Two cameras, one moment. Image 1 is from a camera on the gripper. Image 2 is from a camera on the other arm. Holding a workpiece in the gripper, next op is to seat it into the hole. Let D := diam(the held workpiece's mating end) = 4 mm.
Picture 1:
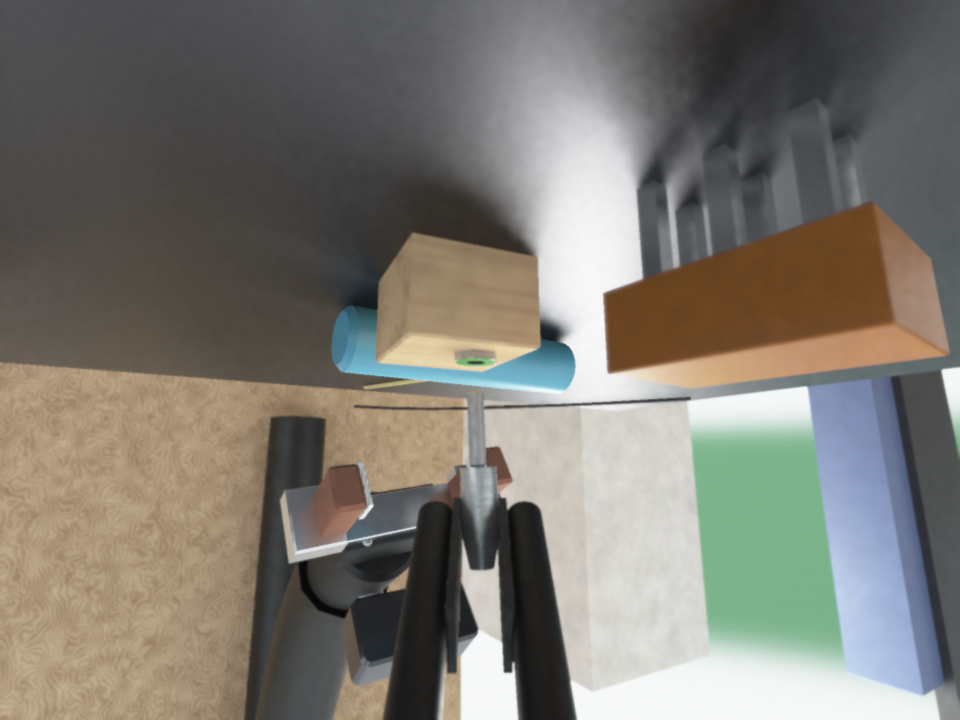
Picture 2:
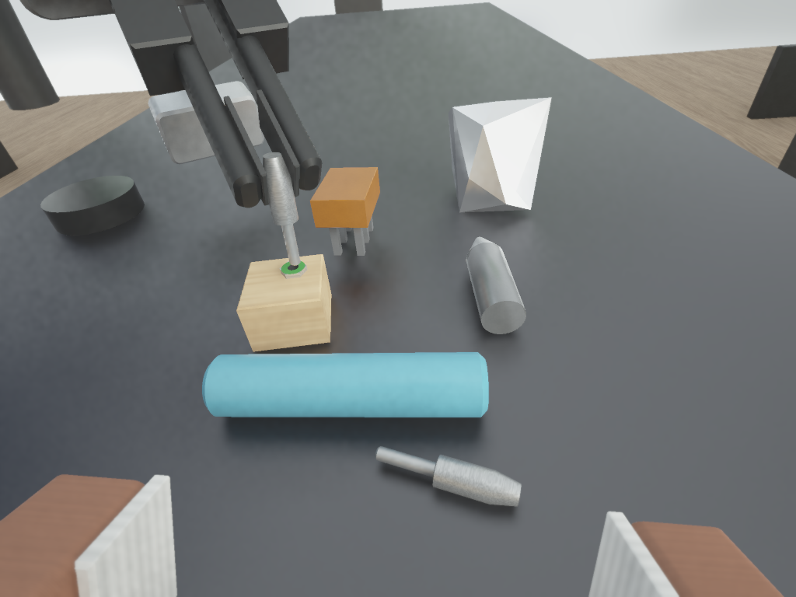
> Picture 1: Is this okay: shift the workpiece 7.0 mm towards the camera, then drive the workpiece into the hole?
Not yet. Swing the workpiece's rear end 2° left, pivoting on its tip. Then make that move, and push it straight in.
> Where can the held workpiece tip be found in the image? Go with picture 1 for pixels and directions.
(475, 391)
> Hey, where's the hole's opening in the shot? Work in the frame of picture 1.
(475, 362)
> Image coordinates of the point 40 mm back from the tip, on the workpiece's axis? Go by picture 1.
(482, 567)
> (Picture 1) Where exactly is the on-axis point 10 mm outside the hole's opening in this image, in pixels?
(475, 405)
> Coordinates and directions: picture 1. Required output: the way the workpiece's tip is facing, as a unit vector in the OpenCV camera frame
[-0.04, -0.98, 0.21]
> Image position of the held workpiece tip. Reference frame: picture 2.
(295, 263)
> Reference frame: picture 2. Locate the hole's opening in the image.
(293, 267)
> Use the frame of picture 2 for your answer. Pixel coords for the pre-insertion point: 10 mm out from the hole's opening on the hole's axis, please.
(287, 245)
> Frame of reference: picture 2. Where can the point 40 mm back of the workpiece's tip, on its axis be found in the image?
(272, 156)
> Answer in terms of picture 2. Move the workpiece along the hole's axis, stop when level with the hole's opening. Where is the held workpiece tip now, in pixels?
(298, 276)
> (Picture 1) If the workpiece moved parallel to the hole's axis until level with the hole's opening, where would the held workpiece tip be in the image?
(475, 368)
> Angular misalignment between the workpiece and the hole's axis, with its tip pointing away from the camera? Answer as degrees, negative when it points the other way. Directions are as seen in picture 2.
-1
